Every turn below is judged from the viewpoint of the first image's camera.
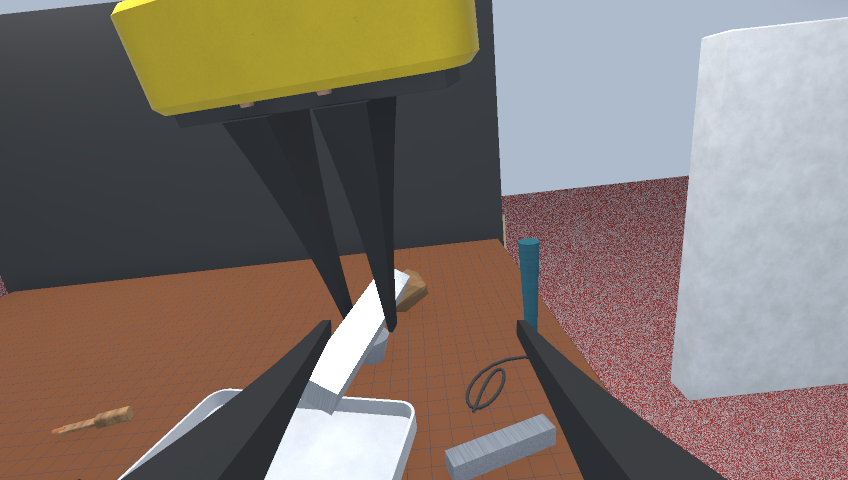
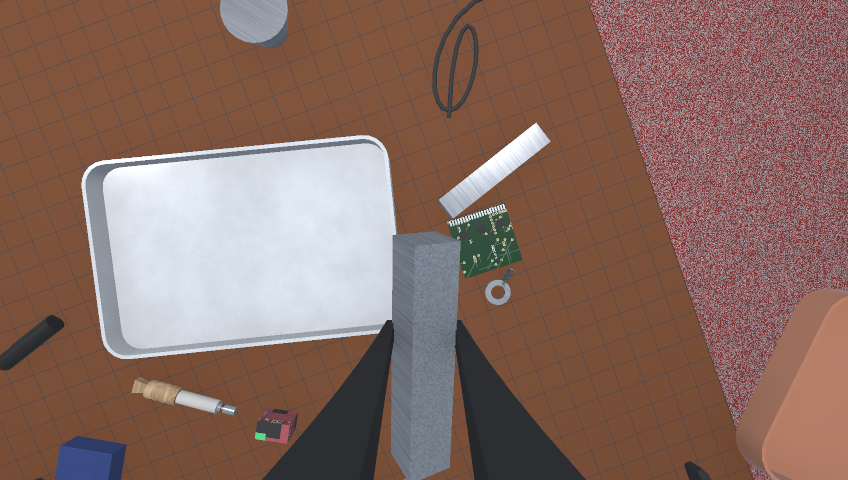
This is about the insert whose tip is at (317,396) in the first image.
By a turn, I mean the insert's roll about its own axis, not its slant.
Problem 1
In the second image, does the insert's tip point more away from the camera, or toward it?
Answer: Away
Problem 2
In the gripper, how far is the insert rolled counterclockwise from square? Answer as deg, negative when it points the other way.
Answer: -28
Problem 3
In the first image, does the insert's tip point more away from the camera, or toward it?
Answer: Toward
